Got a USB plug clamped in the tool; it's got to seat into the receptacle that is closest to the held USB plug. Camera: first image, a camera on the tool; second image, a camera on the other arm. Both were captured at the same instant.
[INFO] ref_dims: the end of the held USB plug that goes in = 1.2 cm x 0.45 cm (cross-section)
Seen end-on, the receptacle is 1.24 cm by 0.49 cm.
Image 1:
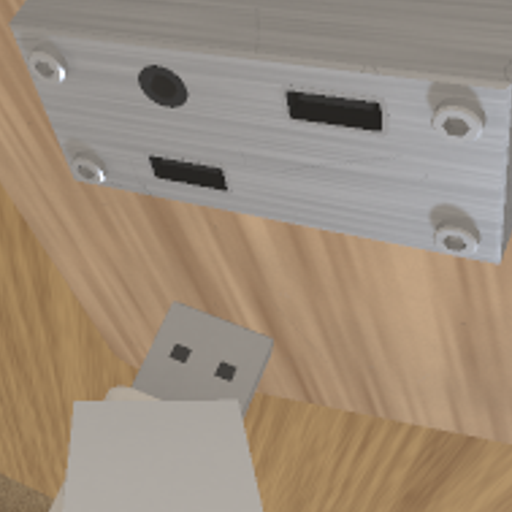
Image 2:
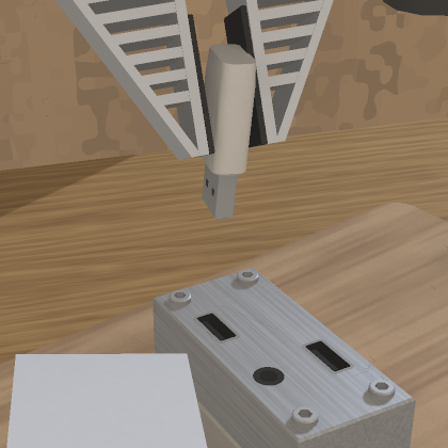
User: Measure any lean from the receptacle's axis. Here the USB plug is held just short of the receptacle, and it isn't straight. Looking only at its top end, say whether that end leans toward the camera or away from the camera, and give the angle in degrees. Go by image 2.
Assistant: Away from the camera, 3°
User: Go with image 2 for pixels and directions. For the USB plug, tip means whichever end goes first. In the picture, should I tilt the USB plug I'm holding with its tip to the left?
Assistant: No
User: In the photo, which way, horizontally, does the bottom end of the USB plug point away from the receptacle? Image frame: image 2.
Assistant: Left
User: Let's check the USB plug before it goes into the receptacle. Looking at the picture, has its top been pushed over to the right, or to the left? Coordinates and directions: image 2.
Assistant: Right
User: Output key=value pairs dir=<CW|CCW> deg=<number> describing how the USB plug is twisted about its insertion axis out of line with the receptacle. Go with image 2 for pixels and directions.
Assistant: dir=CW deg=15
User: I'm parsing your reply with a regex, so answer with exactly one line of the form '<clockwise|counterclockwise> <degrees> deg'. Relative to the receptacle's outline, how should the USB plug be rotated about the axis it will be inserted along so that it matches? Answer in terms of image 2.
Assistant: counterclockwise 15 deg
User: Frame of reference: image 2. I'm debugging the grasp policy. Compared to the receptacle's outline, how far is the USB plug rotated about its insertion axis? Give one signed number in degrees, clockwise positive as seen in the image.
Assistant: 15°
